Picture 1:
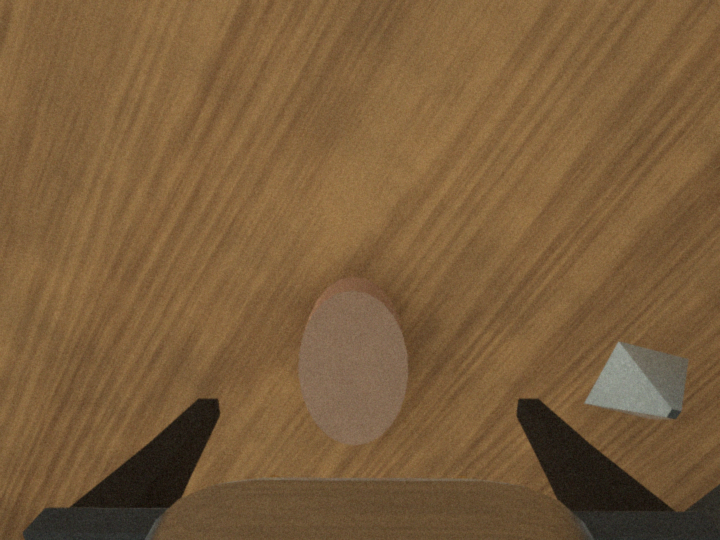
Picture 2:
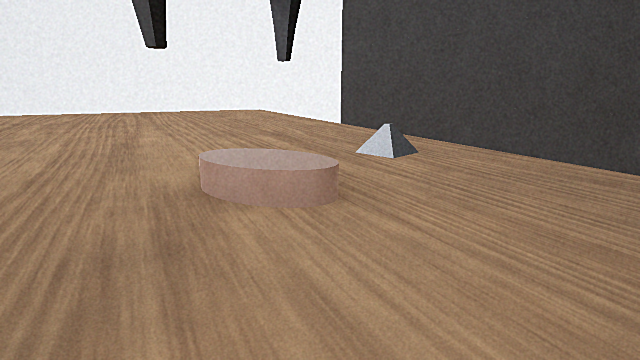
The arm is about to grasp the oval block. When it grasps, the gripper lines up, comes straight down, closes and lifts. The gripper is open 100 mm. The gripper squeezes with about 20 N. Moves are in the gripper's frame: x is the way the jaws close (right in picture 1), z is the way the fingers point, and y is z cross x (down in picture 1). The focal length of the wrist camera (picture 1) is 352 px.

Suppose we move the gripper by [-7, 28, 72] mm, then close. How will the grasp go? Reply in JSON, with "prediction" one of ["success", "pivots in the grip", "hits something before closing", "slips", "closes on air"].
{"prediction": "success"}
